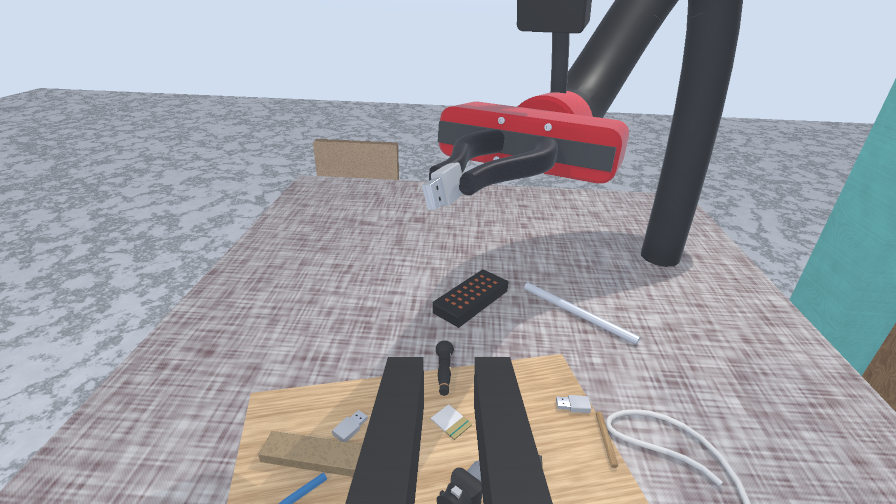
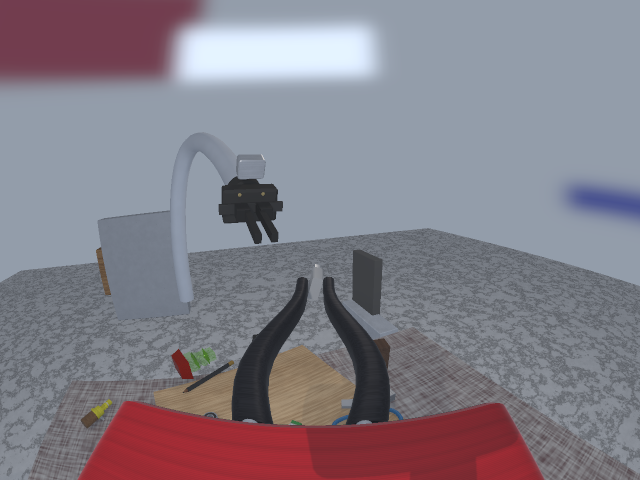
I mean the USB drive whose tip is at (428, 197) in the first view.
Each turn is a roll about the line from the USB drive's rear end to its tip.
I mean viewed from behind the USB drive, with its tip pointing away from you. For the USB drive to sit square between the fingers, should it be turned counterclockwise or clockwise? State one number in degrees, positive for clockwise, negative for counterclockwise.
-16.4
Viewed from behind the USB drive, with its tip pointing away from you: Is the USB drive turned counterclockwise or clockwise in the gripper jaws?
Clockwise
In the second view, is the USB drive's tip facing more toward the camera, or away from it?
Away
